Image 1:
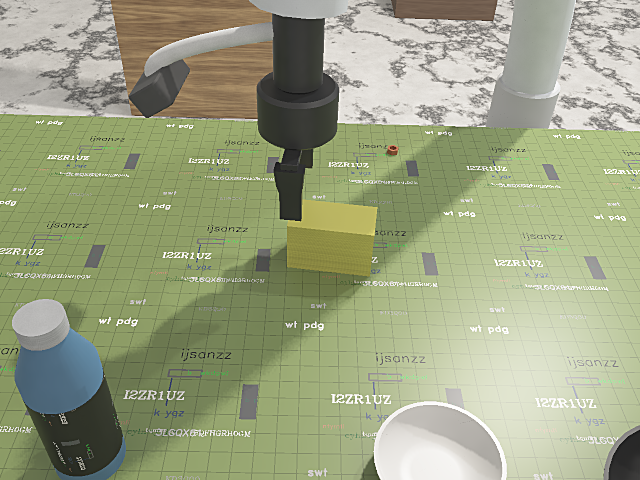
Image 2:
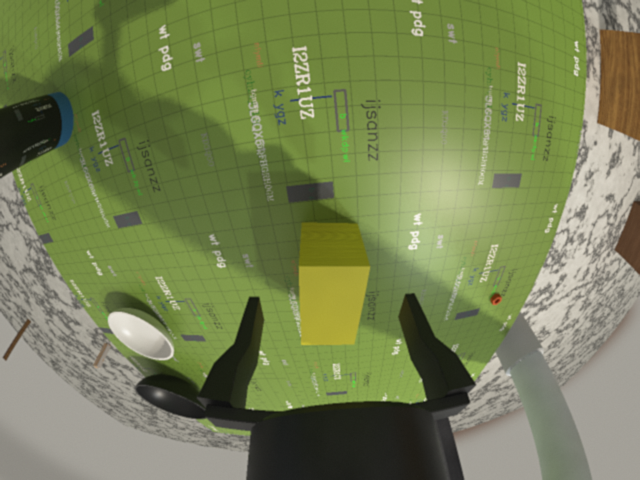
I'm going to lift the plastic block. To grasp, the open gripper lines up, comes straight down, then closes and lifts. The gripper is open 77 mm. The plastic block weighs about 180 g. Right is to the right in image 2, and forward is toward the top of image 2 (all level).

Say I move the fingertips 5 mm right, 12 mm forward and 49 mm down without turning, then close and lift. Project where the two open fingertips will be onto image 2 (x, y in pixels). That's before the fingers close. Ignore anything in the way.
(277, 241) and (391, 240)

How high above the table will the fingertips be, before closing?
33 mm

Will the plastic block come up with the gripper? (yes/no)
yes
